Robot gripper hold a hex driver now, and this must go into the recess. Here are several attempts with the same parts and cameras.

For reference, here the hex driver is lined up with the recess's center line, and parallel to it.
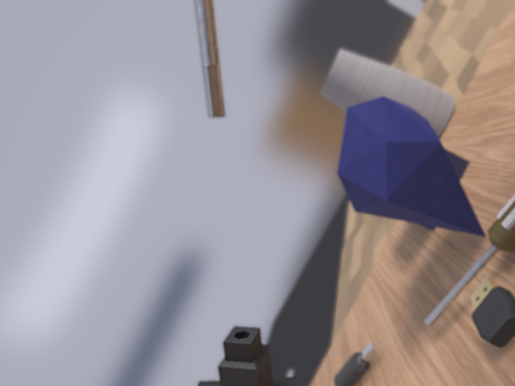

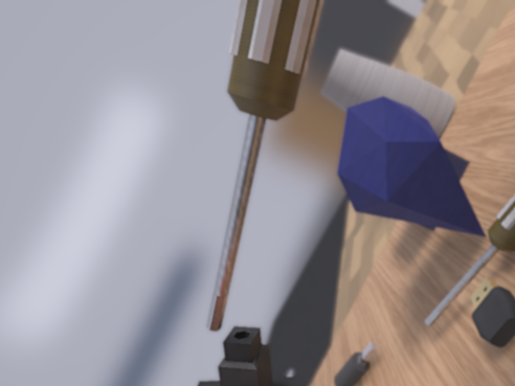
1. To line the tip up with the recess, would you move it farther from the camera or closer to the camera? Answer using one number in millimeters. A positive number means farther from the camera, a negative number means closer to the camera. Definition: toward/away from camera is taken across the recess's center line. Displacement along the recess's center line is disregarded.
0
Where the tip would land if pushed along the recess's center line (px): (215, 339)

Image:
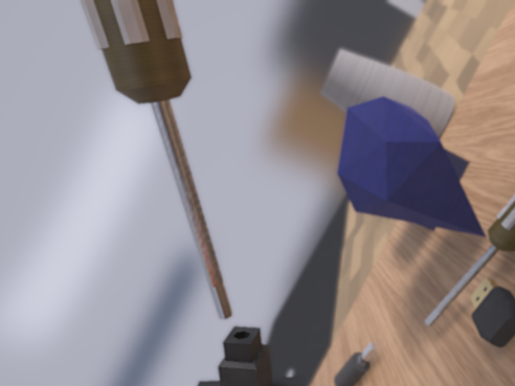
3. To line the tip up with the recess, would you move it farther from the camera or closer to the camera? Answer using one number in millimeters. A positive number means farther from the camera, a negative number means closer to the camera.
-1
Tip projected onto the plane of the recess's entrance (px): (228, 334)

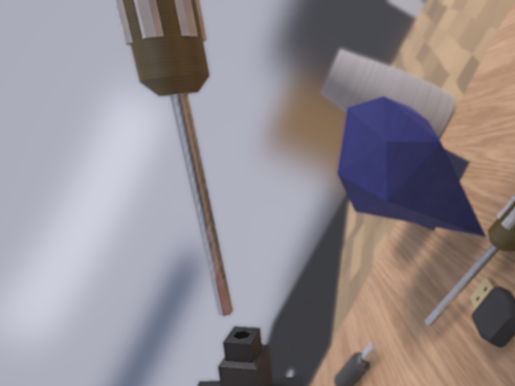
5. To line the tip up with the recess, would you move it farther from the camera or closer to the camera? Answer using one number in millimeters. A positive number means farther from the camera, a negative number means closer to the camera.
-2
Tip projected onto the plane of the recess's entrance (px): (228, 333)

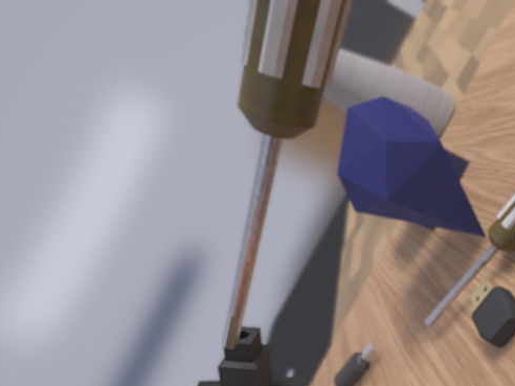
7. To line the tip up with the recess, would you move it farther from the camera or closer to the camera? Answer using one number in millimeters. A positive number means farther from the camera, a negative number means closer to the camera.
+6
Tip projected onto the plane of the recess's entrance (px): (230, 349)

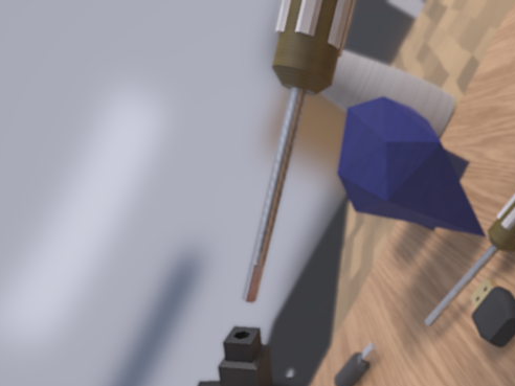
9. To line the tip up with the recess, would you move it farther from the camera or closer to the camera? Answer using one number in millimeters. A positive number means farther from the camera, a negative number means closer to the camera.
-1
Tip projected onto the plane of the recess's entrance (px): (252, 330)

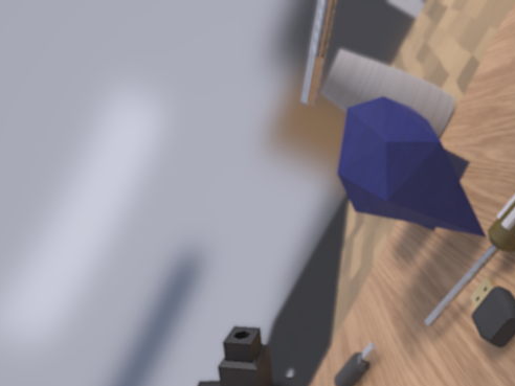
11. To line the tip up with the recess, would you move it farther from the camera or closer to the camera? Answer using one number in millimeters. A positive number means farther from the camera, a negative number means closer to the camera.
-5
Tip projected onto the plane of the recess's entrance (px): (317, 317)

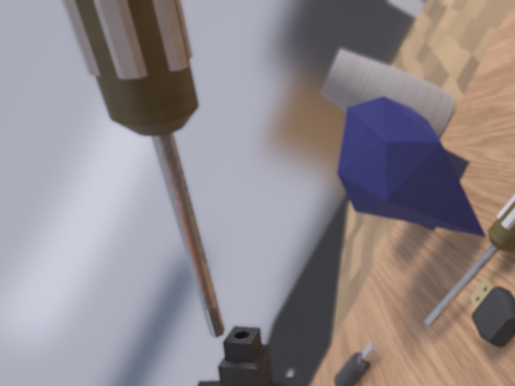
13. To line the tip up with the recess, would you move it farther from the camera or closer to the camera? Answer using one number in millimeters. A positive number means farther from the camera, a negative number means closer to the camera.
+2
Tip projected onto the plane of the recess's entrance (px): (219, 342)
